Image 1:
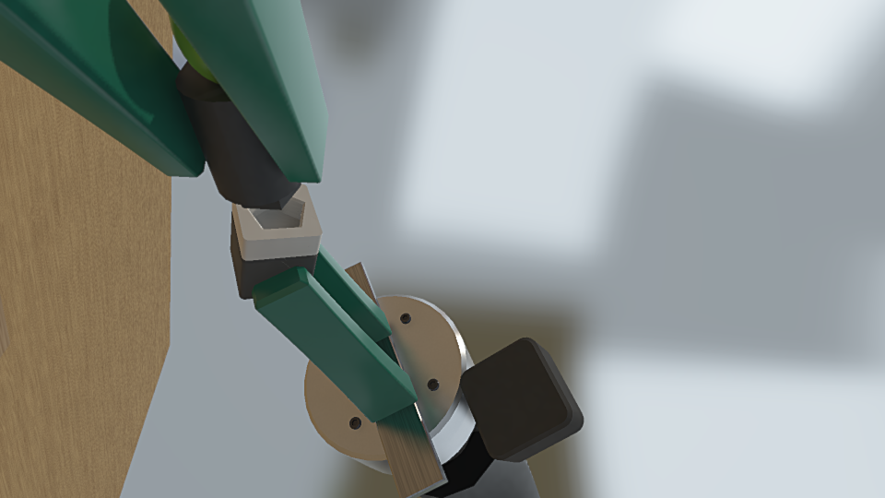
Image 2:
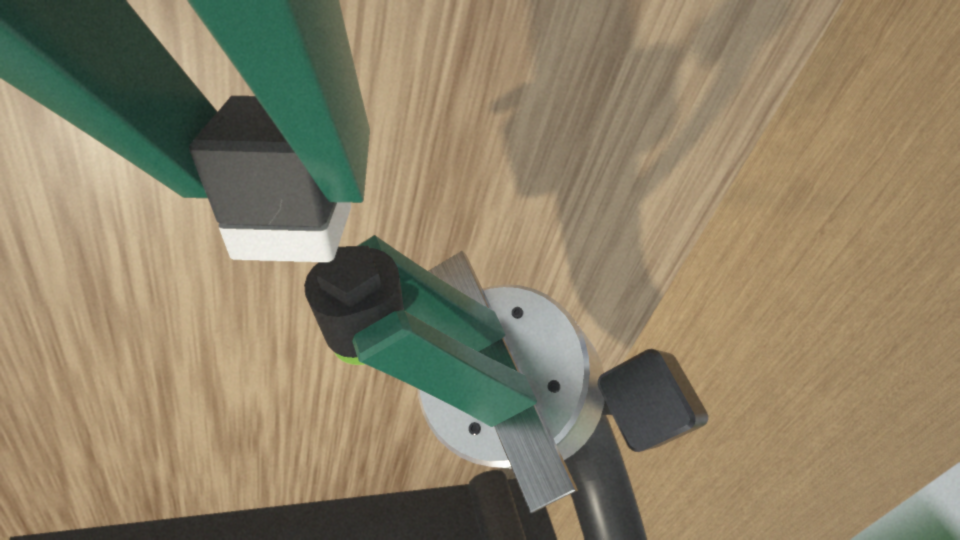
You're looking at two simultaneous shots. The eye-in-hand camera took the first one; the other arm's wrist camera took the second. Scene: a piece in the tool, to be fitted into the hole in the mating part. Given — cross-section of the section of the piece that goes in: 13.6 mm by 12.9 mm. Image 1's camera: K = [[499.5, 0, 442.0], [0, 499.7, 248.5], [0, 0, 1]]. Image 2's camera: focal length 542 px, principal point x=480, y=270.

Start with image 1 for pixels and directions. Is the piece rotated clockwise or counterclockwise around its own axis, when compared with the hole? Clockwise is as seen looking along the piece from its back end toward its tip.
Clockwise
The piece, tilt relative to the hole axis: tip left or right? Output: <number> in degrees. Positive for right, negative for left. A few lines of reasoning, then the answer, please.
Tip at x=269, y=191
10 mm back along its center line: x=258, y=155
If it were straight, that would be at x=272, y=155
The difference has a component of 14.5 px left
At about 5.17 px/mm, that's 14.5 / 5.17 = 2.8 mm
Its back end leans asin(2.8 / 10) = 16° that way, so its tip points right
=> +16
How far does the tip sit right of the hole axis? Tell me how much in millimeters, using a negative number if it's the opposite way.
-2.3
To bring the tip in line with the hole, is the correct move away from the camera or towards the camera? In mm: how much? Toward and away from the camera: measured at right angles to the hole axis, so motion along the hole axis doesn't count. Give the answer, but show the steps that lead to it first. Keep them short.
Image 1: tip at x=269, y=191, hole at x=277, y=210
Image 2: tip at x=348, y=266, hole at x=294, y=229
Let g be the gap along the axis, d the offset away from image 1's camera, and s the offset to the right in image 1
s ≈ -2.3 mm
In image 1 it looks 3.7 mm out along the axis: 0.73 g + 0.68 d + 0.01 s = 3.7
In image 2 it looks 9.1 mm across the axis (right is positive): -0.99 d - 0.16 s = 9.1
Solving: g = 13.3 mm, d = -8.8 mm
=> 8.8 mm away
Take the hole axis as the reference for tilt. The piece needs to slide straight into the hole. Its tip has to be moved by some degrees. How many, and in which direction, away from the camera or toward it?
2 degrees, toward the camera.
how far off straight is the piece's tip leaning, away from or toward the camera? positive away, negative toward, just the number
+2°
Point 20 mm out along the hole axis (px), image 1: x=285, y=145
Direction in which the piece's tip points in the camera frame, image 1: [-0.04, 0.65, 0.76]
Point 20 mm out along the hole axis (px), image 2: x=312, y=300
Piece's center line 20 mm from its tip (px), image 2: x=360, y=308
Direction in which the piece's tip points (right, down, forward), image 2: [0.06, -0.53, -0.85]
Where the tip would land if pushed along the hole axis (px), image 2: x=339, y=217
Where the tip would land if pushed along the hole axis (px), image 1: x=264, y=233
